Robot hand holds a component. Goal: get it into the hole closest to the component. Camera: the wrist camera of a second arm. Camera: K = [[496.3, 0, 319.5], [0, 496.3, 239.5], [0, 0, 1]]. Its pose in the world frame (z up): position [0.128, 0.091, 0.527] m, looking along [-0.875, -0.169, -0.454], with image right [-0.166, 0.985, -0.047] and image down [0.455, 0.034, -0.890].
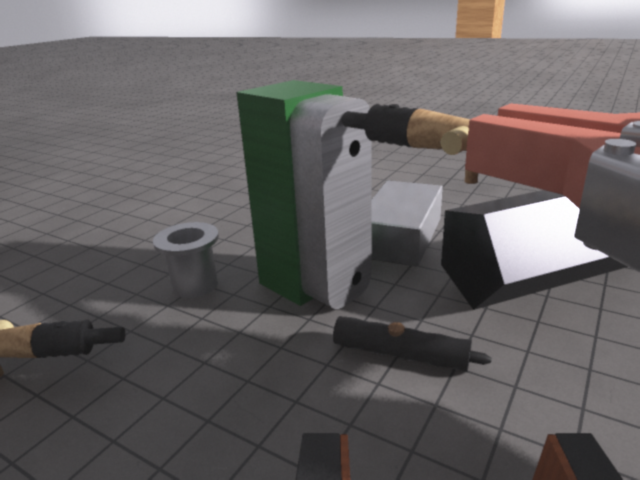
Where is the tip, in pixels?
[346, 119]
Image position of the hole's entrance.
[354, 148]
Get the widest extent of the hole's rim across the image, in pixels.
17
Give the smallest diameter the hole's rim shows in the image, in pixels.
11
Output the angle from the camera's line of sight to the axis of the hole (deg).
50.7
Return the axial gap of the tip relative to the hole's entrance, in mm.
0.2
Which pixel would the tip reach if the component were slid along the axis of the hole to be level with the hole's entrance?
[346, 118]
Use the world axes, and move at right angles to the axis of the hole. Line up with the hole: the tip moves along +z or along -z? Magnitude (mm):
10.3 mm -z
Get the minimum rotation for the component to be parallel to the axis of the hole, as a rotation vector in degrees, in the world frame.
[-1, 1, -2]
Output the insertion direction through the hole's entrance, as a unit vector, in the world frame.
[-0.58, -0.82, 0.00]
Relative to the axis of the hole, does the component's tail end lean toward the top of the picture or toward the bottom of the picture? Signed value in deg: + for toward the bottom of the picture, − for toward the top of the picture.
-1.9
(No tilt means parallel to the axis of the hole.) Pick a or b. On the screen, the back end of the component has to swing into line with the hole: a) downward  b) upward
a
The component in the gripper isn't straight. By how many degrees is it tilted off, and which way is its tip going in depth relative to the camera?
1.6°, tip toward the camera
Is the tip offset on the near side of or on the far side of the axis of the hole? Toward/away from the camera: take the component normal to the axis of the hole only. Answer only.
near side
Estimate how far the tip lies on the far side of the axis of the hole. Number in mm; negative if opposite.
-7.0
